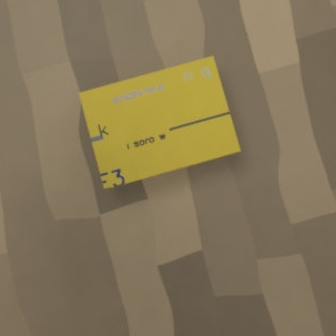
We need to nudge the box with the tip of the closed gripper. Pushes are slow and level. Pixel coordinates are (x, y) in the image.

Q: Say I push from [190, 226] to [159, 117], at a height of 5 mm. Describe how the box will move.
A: It slides along with almost no turn.

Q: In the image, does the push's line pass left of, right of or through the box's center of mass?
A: Through it

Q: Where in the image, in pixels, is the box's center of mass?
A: [161, 123]

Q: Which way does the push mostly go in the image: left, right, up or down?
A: up
